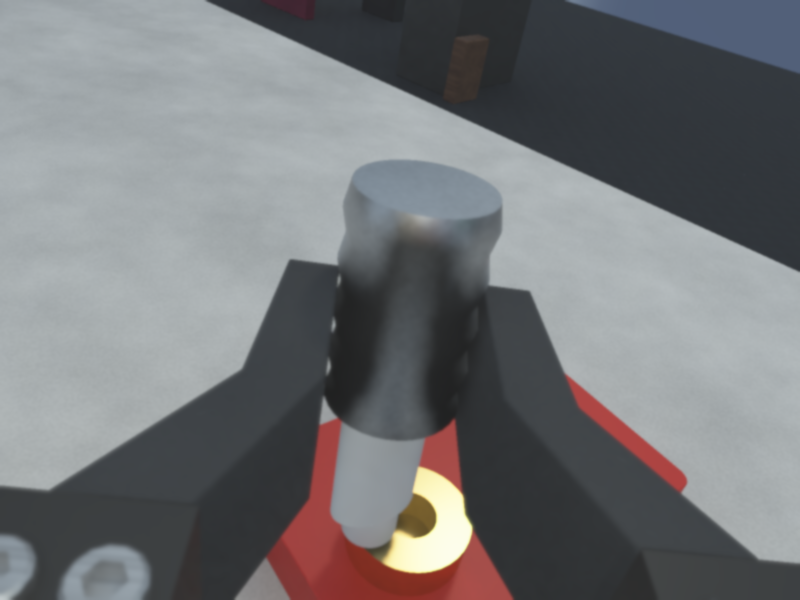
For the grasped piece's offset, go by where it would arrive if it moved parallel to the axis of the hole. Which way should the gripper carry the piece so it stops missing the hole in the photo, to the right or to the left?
It should carry it to the right.
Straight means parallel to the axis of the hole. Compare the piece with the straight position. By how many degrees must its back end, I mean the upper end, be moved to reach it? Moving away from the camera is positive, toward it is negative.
-4°
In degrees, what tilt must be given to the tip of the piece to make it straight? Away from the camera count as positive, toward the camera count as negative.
+4°
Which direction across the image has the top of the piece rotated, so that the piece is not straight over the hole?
Left
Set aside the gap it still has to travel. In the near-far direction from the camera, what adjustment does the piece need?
Move it farther from the camera.
